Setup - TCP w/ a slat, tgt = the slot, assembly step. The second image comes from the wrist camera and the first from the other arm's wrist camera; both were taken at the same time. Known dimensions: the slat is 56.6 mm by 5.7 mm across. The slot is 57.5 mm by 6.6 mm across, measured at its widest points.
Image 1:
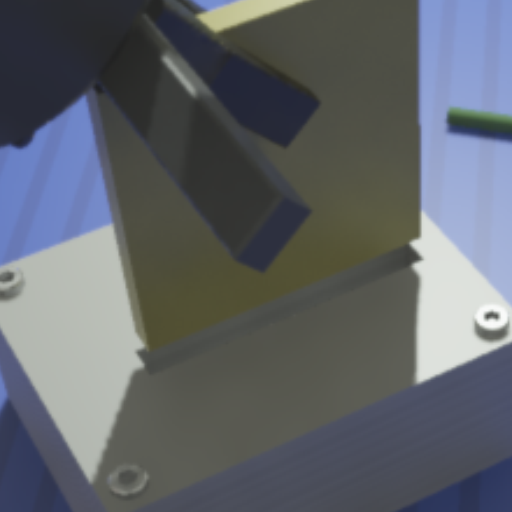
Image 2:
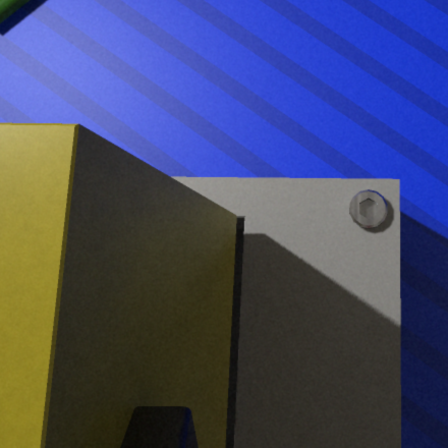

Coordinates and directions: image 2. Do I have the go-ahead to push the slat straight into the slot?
Yes. It's lined up and straight, so slide it straight in.
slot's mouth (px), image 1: (283, 304)
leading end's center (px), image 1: (282, 284)
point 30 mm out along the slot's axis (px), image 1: (270, 179)
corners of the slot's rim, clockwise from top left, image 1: (135, 351), (406, 239), (423, 259), (150, 374)
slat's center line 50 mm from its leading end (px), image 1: (258, 58)
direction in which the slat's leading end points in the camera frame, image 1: [0.04, 0.66, 0.75]
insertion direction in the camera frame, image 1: [0.04, 0.66, 0.75]
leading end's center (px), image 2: (209, 397)
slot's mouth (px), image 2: (215, 392)
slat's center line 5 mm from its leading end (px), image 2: (201, 403)
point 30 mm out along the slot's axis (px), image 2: (158, 437)
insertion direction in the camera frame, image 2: [-0.01, 0.21, 0.98]
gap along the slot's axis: 0.50 cm
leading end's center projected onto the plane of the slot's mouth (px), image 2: (216, 391)
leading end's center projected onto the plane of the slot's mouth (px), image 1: (283, 304)
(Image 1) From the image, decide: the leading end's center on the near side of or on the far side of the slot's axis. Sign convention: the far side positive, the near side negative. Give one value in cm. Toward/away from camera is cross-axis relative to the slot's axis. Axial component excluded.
0.00
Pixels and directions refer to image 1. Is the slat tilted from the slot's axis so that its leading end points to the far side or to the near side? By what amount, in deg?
0°
